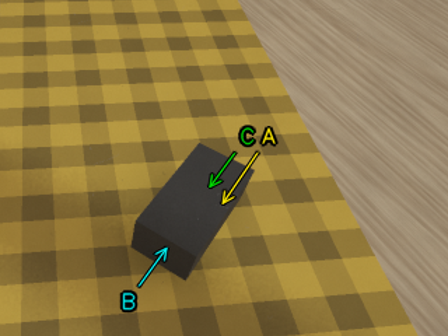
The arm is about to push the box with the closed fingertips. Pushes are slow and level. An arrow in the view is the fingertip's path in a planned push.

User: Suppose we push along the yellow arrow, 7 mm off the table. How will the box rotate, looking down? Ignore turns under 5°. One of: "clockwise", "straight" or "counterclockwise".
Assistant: clockwise

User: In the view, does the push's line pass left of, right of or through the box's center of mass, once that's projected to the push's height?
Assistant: Right of it

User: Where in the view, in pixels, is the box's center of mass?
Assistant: (192, 208)

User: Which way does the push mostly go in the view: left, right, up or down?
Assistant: down

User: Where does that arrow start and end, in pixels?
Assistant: From (257, 152) to (223, 203)
